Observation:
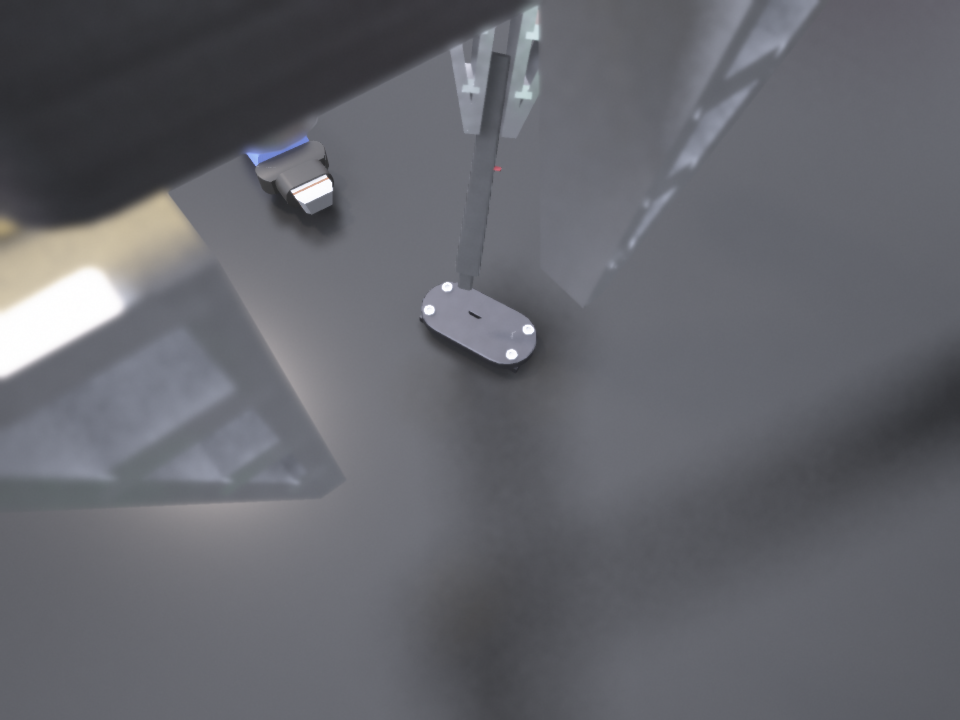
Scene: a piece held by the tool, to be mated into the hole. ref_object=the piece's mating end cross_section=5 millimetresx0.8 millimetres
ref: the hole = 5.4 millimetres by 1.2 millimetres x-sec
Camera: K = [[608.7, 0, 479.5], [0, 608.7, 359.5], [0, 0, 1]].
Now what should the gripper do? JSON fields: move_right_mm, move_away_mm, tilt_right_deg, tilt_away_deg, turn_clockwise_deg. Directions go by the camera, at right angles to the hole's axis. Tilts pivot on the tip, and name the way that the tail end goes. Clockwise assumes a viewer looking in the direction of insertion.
{"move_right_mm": 3.8, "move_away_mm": 1.0, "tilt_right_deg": -6, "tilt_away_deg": -16, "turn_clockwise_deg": 19}
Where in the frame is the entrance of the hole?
[474, 315]
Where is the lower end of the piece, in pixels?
[464, 288]
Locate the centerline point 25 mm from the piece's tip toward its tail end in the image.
[473, 227]
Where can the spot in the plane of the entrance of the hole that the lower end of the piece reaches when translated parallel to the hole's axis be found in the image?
[464, 317]
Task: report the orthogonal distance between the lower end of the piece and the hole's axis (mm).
4.0
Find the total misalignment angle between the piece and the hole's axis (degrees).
17
